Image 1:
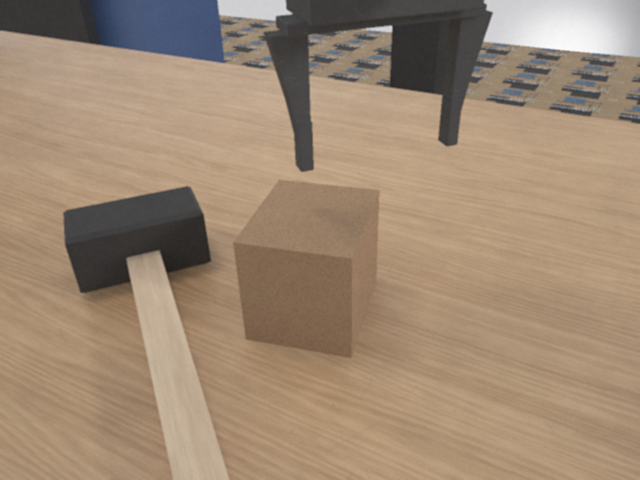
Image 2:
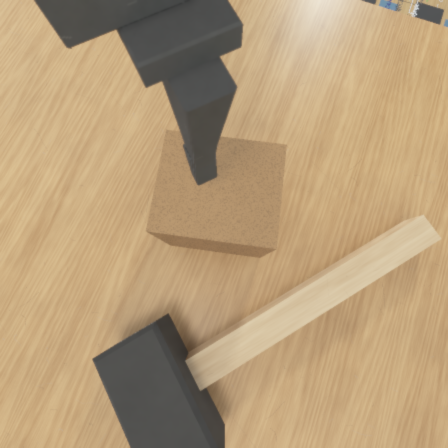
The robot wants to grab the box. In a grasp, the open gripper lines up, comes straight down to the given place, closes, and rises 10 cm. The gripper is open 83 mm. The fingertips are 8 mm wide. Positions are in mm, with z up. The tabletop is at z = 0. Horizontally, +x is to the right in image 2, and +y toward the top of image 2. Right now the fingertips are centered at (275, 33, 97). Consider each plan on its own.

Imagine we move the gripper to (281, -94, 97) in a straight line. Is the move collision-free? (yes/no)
yes

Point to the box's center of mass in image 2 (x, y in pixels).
(219, 202)

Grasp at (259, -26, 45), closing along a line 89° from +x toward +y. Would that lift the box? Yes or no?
No

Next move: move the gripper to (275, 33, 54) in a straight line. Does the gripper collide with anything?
Yes

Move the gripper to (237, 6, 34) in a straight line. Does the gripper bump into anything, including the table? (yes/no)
yes

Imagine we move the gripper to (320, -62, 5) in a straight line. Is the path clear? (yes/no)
no
